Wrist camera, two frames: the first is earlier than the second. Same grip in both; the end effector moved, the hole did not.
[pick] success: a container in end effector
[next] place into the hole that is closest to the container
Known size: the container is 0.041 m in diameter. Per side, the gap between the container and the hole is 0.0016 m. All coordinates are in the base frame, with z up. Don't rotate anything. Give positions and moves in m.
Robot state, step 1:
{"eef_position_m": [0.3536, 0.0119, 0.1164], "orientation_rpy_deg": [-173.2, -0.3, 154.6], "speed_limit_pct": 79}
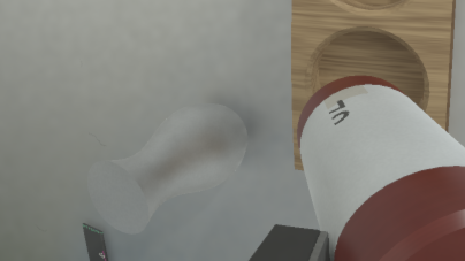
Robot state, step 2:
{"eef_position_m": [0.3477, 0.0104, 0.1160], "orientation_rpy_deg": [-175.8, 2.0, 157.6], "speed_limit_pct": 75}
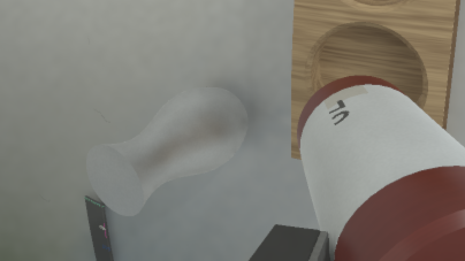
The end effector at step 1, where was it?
[0.3536, 0.0119, 0.1164]
